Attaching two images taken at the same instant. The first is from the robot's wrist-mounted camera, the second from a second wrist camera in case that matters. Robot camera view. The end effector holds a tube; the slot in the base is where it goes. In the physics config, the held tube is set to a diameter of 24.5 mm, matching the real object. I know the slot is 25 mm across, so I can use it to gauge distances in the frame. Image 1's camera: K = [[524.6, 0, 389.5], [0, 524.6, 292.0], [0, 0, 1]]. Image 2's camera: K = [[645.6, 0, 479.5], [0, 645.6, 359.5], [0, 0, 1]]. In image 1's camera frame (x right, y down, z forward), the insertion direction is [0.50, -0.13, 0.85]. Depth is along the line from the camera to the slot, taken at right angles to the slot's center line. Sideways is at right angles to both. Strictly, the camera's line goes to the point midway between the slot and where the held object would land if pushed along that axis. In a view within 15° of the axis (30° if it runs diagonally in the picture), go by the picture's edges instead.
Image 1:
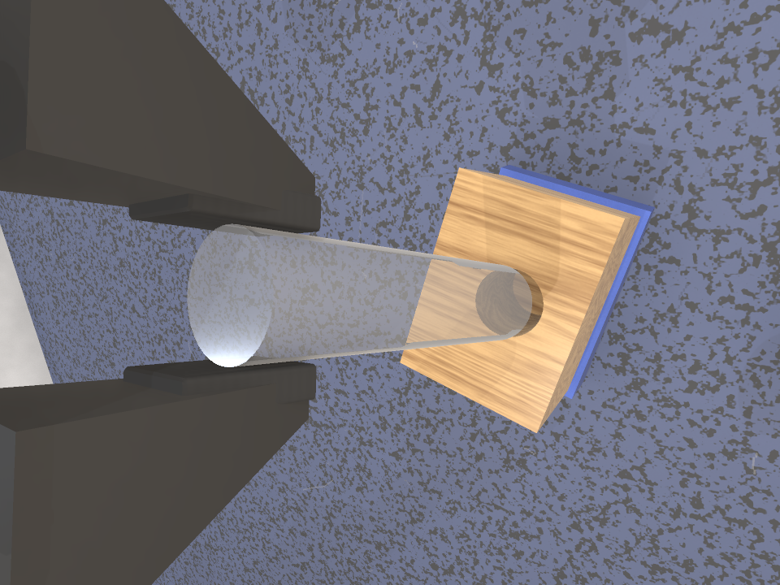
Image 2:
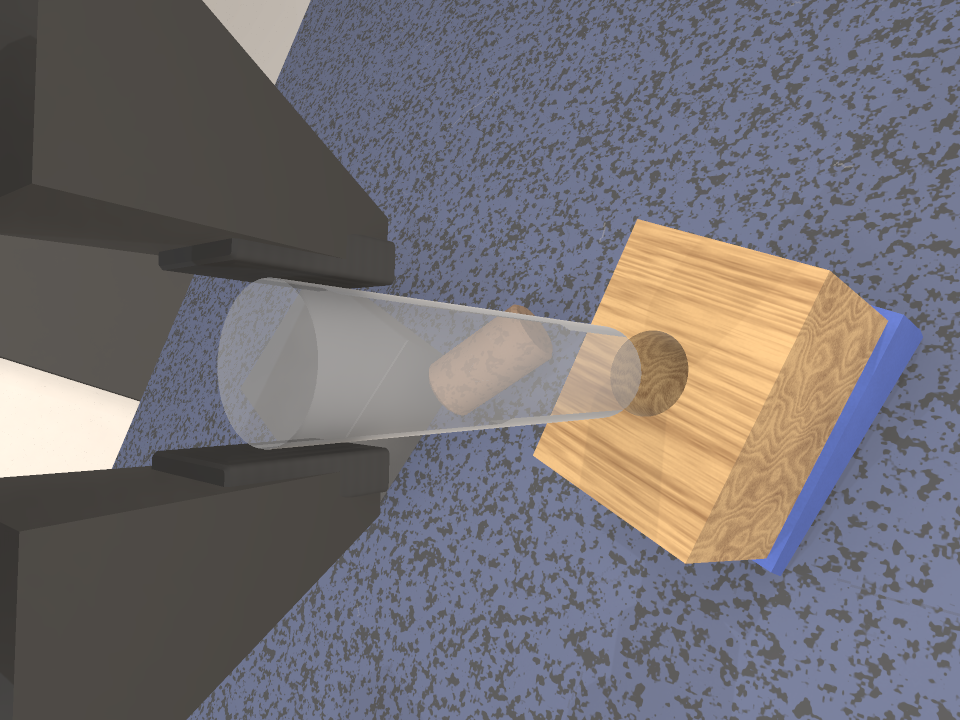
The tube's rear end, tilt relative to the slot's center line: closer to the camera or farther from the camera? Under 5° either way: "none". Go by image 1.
none
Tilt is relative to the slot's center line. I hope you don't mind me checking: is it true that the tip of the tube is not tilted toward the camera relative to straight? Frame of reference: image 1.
No
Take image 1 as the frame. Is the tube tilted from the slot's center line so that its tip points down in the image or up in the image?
down
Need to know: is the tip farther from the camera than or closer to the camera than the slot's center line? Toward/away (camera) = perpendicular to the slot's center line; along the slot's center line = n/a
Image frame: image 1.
closer
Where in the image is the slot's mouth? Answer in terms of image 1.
(508, 302)
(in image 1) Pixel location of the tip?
(497, 302)
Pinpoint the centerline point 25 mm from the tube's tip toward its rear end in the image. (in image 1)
(458, 301)
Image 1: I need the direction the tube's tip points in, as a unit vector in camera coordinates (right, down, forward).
[0.61, 0.03, 0.79]
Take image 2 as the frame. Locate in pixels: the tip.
(599, 371)
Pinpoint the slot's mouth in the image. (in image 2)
(647, 373)
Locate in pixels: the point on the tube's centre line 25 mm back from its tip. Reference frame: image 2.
(550, 370)
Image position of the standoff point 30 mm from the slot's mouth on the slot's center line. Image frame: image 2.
(585, 352)
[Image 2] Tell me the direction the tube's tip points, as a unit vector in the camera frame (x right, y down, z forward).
[0.61, 0.03, 0.79]
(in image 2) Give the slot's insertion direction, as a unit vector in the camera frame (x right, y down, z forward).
[0.70, 0.19, 0.69]
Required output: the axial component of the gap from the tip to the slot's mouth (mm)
19.3
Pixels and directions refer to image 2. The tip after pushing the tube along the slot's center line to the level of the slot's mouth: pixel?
(638, 383)
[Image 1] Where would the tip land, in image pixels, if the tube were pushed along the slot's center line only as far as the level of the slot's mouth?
(515, 294)
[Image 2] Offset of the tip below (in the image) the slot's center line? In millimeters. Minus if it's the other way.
+3.7
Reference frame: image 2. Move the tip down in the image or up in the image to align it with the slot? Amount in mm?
3.7 mm up
